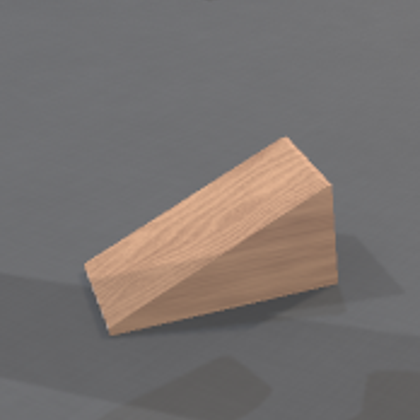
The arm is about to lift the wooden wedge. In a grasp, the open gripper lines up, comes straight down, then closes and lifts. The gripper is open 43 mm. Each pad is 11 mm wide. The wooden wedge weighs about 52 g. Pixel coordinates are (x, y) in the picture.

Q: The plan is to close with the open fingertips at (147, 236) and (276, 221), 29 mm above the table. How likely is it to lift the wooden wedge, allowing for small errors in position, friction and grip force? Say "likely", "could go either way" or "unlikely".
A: unlikely
